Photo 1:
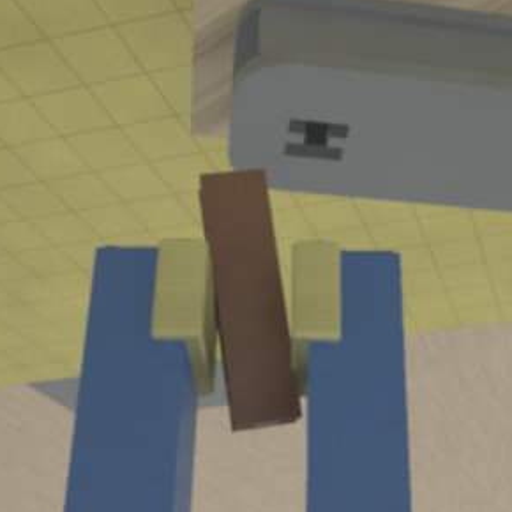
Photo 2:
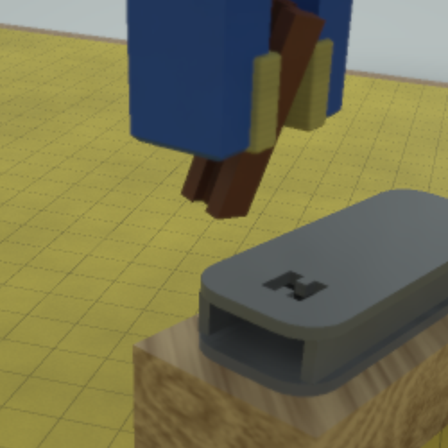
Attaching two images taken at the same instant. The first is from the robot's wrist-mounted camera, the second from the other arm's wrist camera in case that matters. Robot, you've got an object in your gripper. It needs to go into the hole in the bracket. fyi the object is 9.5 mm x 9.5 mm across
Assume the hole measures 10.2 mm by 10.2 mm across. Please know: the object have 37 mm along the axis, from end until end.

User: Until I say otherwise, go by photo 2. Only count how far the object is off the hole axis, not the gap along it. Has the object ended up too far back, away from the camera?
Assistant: No
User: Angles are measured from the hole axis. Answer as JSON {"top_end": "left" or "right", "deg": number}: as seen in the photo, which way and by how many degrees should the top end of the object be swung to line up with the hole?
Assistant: {"top_end": "left", "deg": 17.5}
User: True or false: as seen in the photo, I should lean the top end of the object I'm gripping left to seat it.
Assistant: True
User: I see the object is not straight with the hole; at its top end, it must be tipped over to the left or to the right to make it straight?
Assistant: It must be tipped to the left.
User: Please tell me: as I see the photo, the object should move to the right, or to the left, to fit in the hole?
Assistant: To the right
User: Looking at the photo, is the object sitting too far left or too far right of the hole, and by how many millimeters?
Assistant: Too far left, 17 mm
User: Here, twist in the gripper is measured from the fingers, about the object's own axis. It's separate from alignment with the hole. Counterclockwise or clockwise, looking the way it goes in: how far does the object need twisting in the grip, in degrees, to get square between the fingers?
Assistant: counterclockwise, 6.8 degrees
